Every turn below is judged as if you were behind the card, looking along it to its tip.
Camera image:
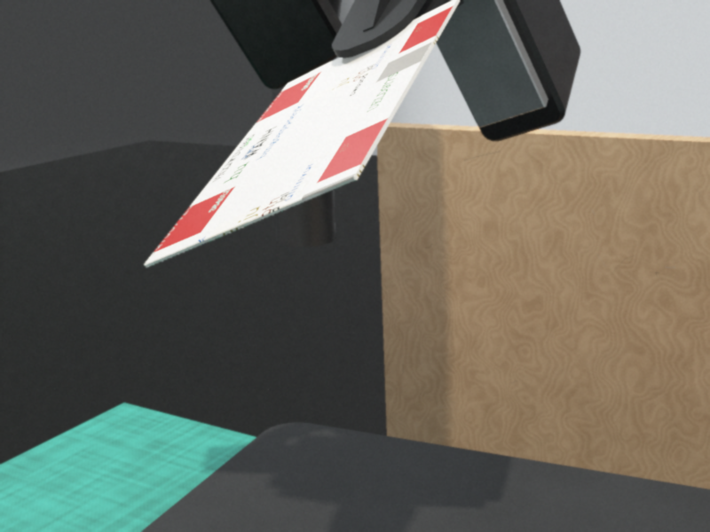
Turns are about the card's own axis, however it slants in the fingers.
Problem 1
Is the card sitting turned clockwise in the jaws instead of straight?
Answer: yes
